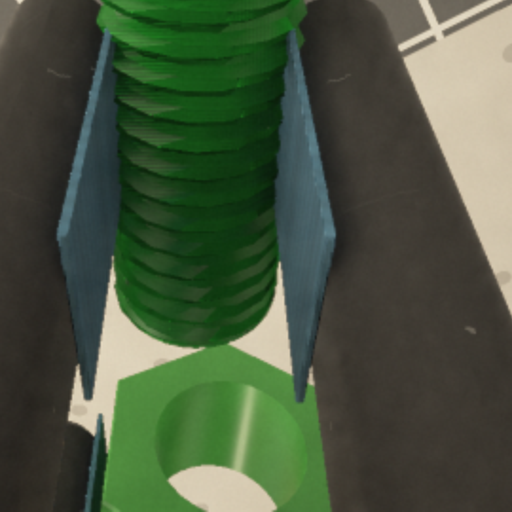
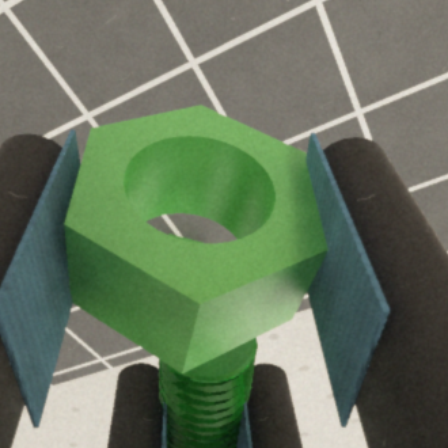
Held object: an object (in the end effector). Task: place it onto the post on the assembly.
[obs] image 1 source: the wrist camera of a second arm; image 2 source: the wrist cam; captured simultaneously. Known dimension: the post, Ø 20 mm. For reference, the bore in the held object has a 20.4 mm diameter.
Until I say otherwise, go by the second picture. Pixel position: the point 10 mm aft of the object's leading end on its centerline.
(194, 218)
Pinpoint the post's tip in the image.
(208, 335)
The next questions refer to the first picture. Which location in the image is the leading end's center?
(230, 442)
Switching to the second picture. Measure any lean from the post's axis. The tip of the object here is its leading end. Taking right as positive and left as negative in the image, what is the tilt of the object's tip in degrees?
-6°
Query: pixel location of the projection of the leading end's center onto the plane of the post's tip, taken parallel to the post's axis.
(182, 355)
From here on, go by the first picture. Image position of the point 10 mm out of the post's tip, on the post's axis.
(195, 338)
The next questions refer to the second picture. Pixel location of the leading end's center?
(185, 260)
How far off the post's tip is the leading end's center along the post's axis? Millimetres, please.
24.5 mm
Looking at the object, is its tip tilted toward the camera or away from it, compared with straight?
away
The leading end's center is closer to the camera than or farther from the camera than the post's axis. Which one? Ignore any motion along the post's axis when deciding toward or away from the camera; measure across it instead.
closer
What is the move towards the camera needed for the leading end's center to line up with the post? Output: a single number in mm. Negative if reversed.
-4.9
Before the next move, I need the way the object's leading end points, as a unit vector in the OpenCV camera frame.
[-0.14, 0.71, 0.69]
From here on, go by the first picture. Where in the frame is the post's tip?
(196, 283)
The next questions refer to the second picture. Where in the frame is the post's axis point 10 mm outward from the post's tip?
(210, 300)
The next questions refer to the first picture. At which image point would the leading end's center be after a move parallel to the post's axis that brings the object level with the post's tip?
(238, 315)
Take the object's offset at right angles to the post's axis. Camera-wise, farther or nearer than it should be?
Nearer
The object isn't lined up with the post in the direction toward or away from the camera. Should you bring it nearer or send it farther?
Farther
